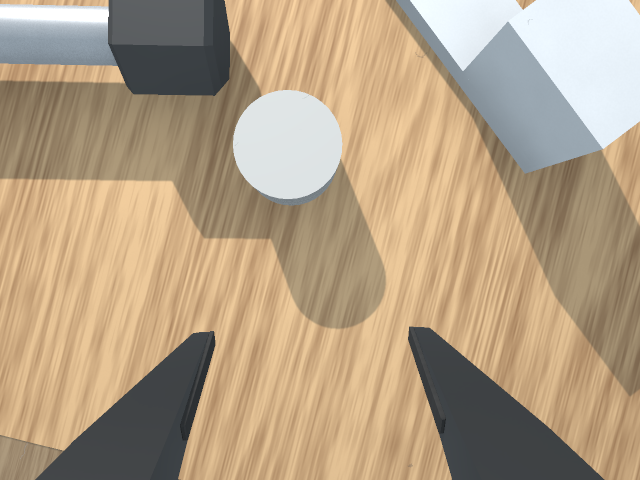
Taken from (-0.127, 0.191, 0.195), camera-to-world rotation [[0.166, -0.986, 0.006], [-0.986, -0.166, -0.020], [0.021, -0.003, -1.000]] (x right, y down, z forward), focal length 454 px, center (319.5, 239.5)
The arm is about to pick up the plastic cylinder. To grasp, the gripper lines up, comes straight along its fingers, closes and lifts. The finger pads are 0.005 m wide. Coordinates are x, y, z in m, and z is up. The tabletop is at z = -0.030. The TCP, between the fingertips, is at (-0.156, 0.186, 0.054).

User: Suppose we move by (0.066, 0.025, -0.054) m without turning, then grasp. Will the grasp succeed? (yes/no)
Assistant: yes
